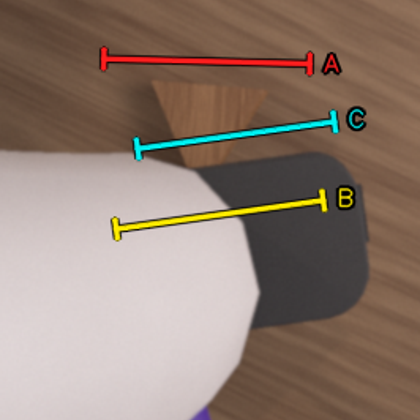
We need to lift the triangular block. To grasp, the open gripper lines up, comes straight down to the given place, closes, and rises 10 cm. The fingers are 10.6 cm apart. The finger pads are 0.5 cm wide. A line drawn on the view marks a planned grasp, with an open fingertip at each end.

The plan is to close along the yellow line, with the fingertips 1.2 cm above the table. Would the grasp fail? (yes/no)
yes
